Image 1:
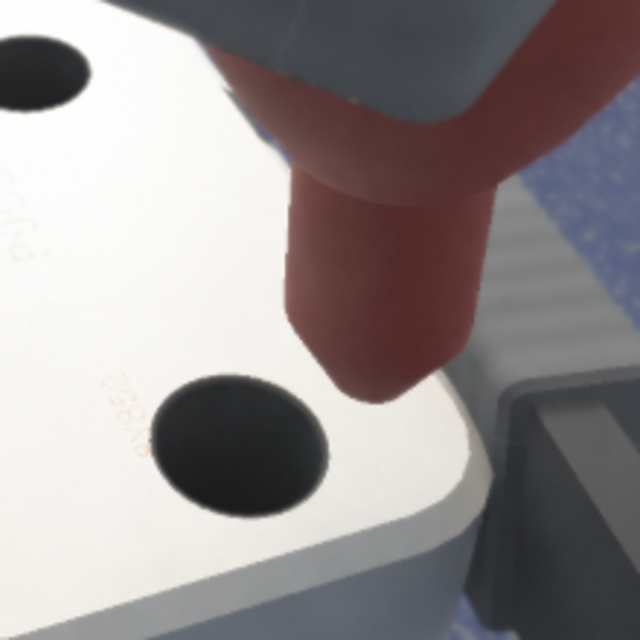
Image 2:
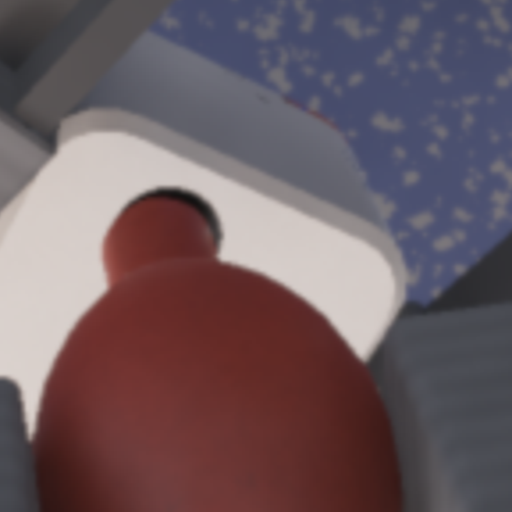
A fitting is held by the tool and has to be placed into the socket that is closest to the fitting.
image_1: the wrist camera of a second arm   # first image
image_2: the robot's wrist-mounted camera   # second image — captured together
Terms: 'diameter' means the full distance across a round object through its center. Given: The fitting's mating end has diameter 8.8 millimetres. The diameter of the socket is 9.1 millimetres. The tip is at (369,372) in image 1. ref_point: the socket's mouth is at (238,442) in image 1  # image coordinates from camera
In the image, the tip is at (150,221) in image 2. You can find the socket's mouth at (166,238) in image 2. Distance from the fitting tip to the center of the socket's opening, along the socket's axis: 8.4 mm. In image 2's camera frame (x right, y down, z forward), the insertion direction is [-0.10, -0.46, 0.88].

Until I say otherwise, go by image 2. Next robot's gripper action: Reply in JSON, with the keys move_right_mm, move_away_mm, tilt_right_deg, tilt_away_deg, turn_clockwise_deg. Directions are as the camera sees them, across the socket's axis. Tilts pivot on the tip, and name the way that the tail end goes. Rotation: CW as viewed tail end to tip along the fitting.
{"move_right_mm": 1.0, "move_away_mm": 6.1, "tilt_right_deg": -1, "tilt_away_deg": -2, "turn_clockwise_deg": 0}
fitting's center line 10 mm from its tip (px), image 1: (385,228)
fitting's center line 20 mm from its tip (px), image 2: (183,352)
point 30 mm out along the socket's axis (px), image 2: (210,426)
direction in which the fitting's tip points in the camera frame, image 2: [-0.12, -0.48, 0.87]
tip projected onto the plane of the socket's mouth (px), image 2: (140,177)
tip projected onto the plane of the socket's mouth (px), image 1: (351,477)
